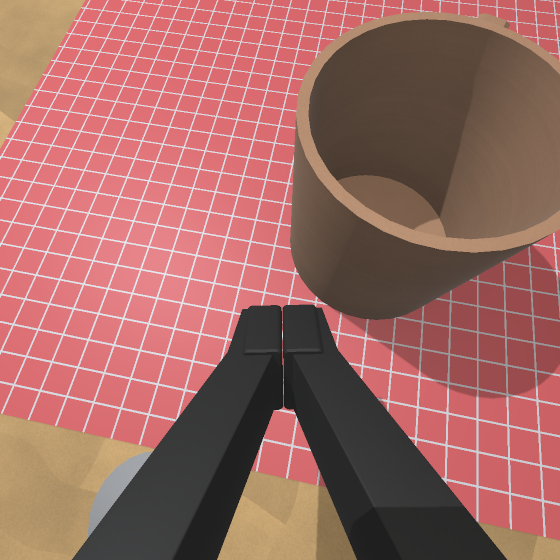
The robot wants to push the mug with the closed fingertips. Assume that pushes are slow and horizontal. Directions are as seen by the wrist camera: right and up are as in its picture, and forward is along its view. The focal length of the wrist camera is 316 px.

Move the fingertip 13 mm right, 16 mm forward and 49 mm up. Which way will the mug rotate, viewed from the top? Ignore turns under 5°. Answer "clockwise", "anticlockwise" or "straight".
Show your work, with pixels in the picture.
The push goes from (282, 334) to (318, 192).
In the picture, it goes mostly up.
The center of mass is at (395, 196). Projected to the push's height, it's at (414, 165).
The push's line passes left of the center of mass.
Pushing up, left of the center of mass, turns it clockwise.
Answer: clockwise

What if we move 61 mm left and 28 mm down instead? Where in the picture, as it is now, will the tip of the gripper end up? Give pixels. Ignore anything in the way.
(86, 424)

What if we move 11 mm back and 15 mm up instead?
(282, 287)

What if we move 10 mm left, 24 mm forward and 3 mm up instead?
(255, 316)

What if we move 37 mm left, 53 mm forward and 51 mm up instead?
(204, 208)

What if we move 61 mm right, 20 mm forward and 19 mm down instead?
(444, 376)

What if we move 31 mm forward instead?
(281, 321)

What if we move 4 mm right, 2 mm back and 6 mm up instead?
(295, 314)
